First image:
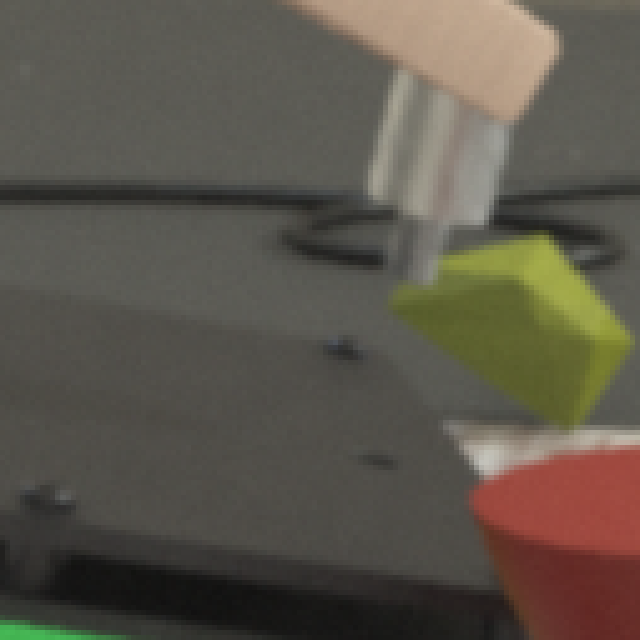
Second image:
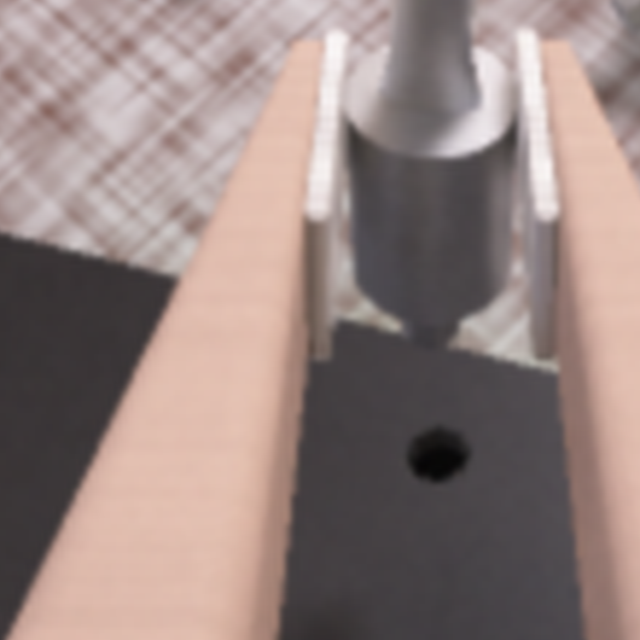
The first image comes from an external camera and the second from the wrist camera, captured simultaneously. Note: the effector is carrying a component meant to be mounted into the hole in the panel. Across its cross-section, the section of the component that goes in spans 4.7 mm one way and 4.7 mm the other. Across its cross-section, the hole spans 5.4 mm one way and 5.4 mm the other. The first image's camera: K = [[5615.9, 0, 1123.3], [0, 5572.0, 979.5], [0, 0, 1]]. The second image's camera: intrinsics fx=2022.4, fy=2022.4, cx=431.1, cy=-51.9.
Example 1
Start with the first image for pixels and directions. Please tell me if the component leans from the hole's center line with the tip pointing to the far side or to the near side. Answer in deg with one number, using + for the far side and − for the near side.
+4.6
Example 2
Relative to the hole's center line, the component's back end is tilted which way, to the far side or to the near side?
near side
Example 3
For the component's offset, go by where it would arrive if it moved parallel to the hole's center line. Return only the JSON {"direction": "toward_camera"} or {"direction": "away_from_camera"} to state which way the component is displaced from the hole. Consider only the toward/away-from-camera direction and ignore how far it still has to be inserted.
{"direction": "toward_camera"}
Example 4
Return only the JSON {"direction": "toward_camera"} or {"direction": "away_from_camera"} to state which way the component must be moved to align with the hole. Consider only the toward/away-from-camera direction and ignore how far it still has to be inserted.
{"direction": "away_from_camera"}
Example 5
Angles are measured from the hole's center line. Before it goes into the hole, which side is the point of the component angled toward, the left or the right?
It's angled toward the left.
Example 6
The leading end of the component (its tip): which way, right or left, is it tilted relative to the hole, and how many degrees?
Left, 2.8°
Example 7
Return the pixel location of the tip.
(408, 277)
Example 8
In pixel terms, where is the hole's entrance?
(375, 459)
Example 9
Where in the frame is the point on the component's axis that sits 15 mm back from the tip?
(445, 136)
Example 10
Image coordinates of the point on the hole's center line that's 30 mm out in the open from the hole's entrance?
(434, 172)
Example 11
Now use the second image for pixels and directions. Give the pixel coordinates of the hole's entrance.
(437, 454)
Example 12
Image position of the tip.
(431, 326)
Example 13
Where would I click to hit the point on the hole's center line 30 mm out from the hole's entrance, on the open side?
(402, 226)
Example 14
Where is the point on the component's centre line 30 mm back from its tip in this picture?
(431, 59)
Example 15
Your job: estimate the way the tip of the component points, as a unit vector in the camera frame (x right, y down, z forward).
[0.00, 0.76, 0.65]
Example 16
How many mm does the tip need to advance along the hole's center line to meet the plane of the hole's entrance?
19.3 mm
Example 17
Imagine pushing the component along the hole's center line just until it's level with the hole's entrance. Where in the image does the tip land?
(452, 466)
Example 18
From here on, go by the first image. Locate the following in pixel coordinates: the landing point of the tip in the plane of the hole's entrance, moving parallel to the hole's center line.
(370, 461)
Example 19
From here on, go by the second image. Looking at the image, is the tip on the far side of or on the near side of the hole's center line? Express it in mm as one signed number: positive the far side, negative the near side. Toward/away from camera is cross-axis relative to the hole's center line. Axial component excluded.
-1.5
